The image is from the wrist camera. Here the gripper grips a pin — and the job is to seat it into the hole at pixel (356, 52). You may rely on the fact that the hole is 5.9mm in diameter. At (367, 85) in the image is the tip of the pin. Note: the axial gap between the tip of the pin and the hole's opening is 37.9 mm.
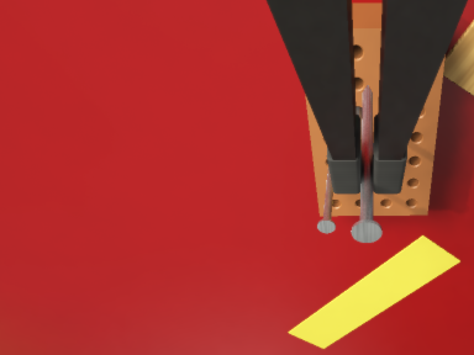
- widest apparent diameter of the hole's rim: 14 px
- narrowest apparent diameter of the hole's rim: 13 px
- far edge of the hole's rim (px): (356, 59)
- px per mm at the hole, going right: 2.3
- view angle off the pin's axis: 30°
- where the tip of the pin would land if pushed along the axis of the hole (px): (367, 42)
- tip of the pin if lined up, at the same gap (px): (354, 96)
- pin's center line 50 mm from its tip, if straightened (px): (367, 166)
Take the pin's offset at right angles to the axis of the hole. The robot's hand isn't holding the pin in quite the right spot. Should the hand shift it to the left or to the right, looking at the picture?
It should shift it to the left.
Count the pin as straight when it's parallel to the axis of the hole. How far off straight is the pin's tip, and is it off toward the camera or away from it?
3°, toward the camera
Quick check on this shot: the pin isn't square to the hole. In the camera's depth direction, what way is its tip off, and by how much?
Toward the camera, 3°
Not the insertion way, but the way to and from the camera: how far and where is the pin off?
4.5 mm too close to the camera
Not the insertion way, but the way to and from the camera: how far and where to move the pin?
4.5 mm farther from the camera
